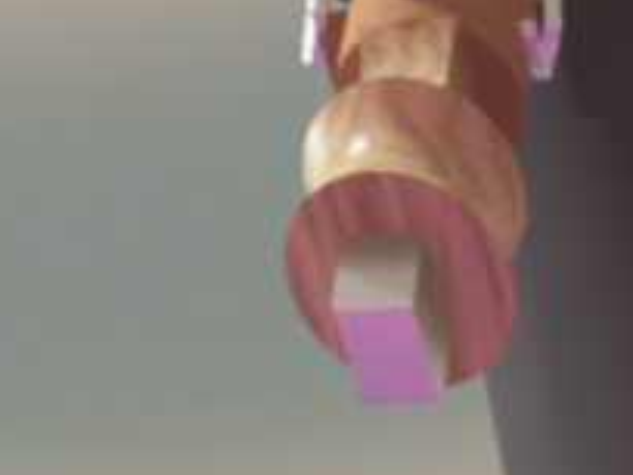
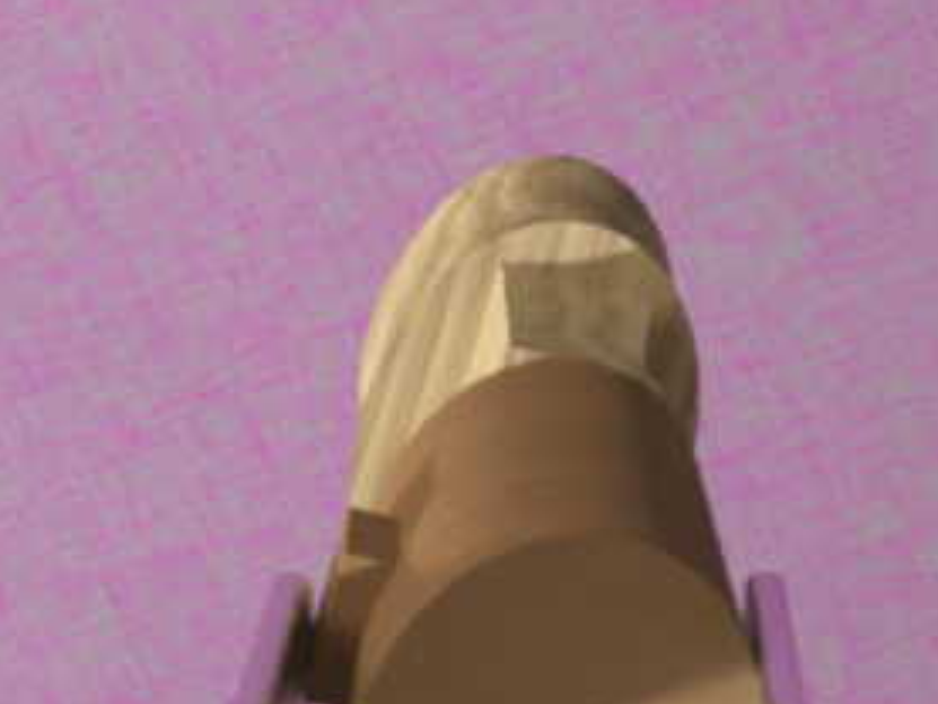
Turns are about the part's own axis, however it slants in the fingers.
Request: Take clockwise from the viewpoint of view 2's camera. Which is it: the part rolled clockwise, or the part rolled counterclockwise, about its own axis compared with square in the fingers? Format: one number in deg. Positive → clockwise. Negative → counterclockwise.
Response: +17
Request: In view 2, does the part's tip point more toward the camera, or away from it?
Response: away
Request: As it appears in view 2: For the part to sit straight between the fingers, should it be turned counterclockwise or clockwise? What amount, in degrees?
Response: counterclockwise, 17 degrees
